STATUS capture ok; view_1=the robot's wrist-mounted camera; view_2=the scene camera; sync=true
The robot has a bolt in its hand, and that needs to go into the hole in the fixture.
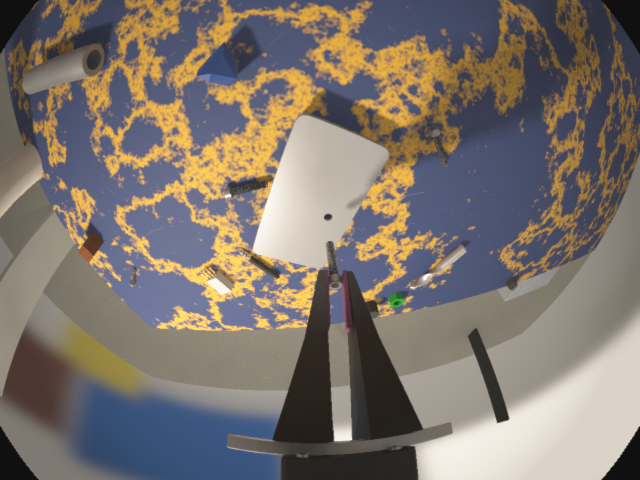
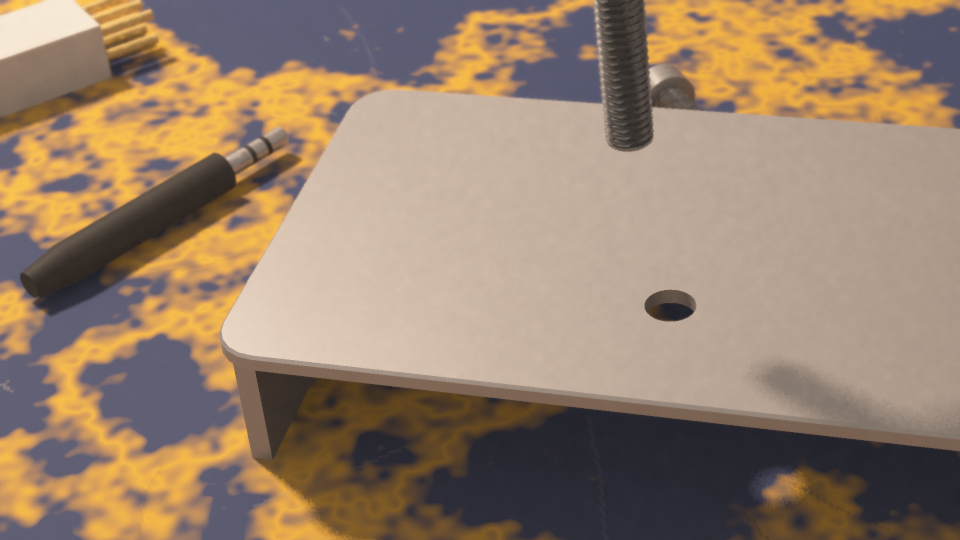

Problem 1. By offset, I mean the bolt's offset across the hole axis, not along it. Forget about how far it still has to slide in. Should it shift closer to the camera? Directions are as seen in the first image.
Yes

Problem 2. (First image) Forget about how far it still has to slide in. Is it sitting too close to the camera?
No

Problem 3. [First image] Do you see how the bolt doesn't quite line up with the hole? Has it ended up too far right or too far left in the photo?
It's ended up too far left.

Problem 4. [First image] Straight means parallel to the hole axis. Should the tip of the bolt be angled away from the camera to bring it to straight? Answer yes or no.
yes
